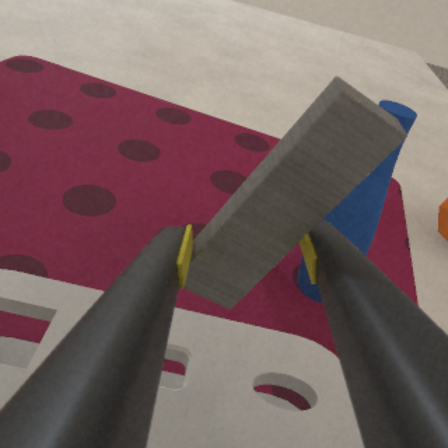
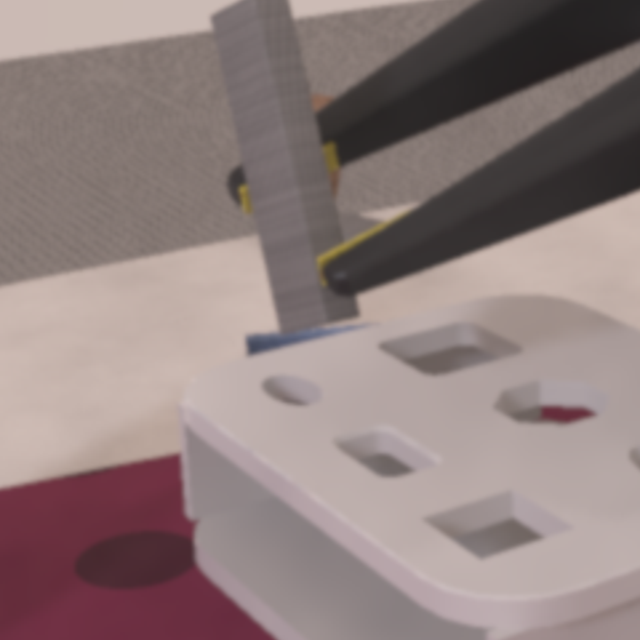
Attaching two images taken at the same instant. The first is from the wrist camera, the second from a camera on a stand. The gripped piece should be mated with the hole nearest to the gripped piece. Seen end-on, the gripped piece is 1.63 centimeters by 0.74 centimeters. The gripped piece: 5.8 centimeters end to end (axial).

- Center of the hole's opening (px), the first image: (148, 360)
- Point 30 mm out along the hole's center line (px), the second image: (376, 285)
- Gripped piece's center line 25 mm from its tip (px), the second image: (288, 185)
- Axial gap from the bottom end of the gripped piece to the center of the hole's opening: 21.9 mm
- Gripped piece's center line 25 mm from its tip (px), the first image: (266, 218)
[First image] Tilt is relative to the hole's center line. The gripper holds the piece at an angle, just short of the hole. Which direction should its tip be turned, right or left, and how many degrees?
Right, 21 degrees
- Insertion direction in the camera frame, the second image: [0.04, 0.98, 0.20]
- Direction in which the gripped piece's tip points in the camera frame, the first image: [-0.58, 0.70, 0.42]
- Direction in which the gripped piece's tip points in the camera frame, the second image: [0.23, 0.97, -0.12]
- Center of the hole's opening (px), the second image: (385, 450)
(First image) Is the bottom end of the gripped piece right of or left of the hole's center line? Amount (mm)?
8.1 mm right
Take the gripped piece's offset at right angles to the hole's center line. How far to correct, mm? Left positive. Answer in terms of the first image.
8.1 mm
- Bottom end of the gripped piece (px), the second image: (320, 326)
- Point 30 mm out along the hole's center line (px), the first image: (169, 272)
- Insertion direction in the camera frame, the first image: [-0.24, 0.85, 0.47]
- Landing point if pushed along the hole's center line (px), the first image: (185, 345)
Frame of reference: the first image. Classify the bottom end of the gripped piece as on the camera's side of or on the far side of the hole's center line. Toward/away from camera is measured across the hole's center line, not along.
Far side
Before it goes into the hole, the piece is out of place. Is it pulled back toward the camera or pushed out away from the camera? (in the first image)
Pushed out
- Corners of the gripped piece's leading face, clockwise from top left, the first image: (175, 259), (231, 286), (231, 310), (172, 283)
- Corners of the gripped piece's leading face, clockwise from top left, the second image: (278, 336), (314, 327), (362, 316), (326, 325)
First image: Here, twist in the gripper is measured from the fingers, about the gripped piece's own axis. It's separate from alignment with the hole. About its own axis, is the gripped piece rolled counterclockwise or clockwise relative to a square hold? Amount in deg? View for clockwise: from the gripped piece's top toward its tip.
0°
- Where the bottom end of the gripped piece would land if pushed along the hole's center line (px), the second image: (327, 445)
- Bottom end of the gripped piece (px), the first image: (203, 285)
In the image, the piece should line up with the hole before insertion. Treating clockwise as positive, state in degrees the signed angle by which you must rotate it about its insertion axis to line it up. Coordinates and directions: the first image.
+5°
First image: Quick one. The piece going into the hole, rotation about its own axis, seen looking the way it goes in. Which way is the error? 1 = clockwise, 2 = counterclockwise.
2
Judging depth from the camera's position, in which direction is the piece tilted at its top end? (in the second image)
Away from the camera's position
